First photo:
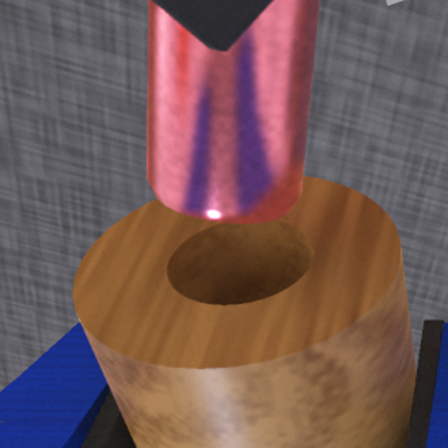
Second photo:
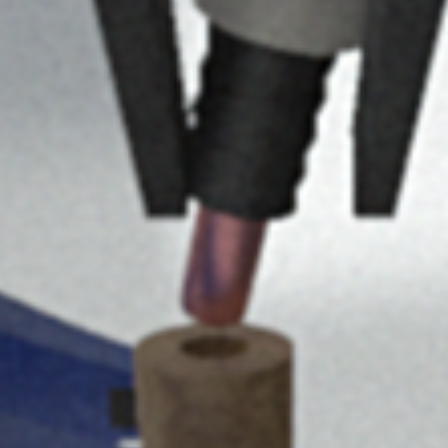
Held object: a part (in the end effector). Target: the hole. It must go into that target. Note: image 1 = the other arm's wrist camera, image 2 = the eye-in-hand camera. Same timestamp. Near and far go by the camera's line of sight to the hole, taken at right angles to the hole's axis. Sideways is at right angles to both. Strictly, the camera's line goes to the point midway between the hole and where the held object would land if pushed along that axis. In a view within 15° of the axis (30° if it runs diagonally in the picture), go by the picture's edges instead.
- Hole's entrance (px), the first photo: [241, 259]
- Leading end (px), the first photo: [225, 196]
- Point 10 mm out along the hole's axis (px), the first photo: [210, 145]
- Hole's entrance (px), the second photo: [214, 346]
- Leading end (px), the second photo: [212, 310]
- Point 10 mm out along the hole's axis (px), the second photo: [212, 283]
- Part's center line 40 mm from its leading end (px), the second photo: [272, 42]
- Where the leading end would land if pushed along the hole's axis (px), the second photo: [213, 347]
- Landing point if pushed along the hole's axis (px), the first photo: [242, 260]
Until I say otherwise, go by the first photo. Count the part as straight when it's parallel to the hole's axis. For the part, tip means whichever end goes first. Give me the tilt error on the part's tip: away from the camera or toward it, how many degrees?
Toward the camera, 8.7°
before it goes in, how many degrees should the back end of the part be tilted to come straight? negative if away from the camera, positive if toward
+8.7°
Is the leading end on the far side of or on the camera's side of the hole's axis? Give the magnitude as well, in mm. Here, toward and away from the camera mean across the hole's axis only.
Camera's side, 0.2 mm
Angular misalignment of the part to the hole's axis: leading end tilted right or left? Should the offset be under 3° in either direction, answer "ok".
Left
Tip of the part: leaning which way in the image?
Left
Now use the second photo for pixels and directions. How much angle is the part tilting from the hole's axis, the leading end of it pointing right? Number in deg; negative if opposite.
-12.6
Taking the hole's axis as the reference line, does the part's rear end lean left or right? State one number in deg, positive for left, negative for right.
-12.6
